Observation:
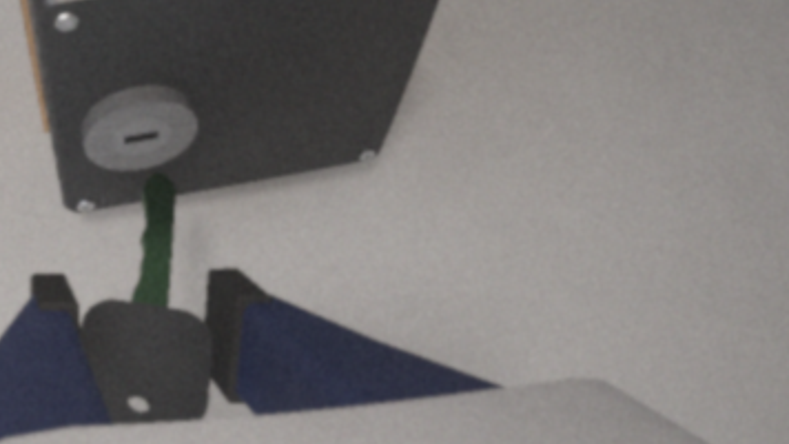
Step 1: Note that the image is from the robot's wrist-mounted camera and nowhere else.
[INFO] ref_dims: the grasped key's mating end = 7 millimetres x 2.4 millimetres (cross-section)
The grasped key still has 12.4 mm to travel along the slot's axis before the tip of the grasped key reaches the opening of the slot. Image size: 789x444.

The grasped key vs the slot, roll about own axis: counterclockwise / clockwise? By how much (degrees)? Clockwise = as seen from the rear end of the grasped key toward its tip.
Can't tell exactly from this view: probably between 31 degrees clockwise and 2 degrees clockwise. I'd look again from closer, or from another side.

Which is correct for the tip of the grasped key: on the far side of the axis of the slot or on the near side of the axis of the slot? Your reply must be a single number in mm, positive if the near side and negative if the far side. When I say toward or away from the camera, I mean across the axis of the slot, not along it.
3.2

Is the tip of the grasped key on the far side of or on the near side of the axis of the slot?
Near side

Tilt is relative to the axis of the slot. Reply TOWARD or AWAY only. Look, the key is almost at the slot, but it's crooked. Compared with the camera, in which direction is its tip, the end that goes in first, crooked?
AWAY

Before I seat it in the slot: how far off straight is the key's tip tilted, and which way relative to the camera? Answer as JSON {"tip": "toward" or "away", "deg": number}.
{"tip": "away", "deg": 11}

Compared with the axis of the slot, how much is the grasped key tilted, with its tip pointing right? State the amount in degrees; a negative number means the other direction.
14
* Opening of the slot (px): (141, 137)
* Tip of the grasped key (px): (159, 176)
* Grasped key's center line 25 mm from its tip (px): (151, 281)
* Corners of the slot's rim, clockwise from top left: (124, 136), (158, 130), (158, 138), (124, 144)
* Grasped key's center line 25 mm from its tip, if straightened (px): (186, 288)
